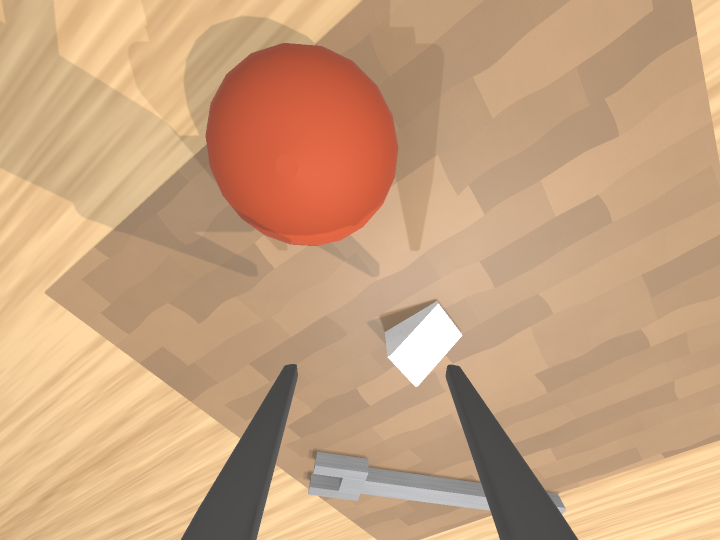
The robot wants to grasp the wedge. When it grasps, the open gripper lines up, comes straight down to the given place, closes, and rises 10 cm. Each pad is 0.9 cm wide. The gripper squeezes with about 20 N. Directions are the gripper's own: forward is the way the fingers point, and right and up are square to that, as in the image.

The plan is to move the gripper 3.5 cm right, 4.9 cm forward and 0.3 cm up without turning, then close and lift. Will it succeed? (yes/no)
no

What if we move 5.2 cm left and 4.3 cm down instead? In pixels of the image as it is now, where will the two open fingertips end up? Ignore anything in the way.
(198, 437) and (327, 437)

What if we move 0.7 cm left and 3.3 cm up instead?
(269, 301) and (438, 302)

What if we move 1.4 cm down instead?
(300, 394) and (442, 395)

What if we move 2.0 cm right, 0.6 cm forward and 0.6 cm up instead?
(346, 350) and (492, 350)
